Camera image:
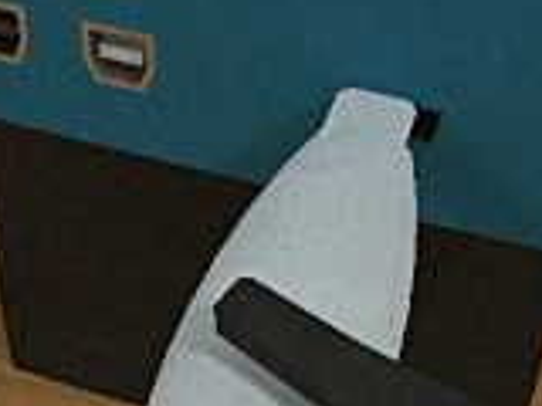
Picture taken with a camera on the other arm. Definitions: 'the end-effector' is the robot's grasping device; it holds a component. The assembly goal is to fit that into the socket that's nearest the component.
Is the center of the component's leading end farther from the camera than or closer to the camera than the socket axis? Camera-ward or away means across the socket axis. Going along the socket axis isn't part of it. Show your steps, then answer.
Leading end at (379, 105), socket at (399, 120)
Gap along the axis ≈ 0.3 mm
Pushed straight in, it lands at (380, 103)
Its miss has a component of 8.7 px closer to the camera
Scale that way ≈ 6.01 px/mm
Offset = 8.7 / 6.01 = 1.4 mm
=> closer

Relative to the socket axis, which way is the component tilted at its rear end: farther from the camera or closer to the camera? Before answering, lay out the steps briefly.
If it were straight, the component would be seen about 40° from end-on
It's seen about 44° from end-on
Its rear end leans 44 - 40 = 4° farther from the camera, so its leading end points closer to the camera
=> farther
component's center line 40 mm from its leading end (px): (285, 351)
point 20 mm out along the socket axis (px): (359, 224)
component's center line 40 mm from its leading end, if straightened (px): (286, 334)
